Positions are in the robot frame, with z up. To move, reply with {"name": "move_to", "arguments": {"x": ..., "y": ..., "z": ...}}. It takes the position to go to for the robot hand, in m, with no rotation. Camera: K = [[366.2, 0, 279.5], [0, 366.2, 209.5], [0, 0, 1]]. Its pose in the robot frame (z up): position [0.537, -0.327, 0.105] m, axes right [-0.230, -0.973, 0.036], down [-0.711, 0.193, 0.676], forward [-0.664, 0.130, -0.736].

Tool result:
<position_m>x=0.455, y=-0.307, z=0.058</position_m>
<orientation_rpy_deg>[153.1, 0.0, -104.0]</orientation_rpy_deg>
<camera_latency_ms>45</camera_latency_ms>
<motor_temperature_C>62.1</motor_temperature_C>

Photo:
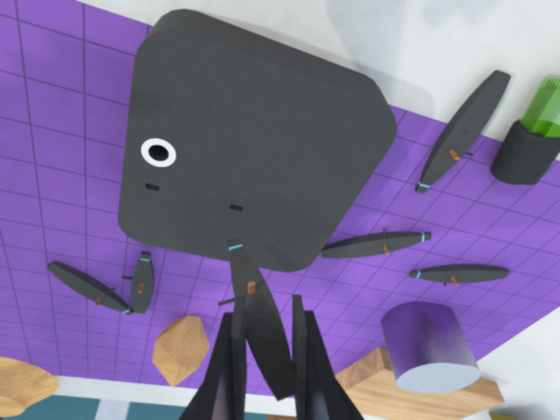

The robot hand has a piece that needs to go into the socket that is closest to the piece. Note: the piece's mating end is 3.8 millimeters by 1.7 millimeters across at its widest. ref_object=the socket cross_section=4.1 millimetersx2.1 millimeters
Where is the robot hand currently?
x=0.455, y=-0.307, z=0.058
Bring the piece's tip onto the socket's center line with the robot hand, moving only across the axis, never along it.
{"name": "move_to", "arguments": {"x": 0.457, "y": -0.308, "z": 0.058}}
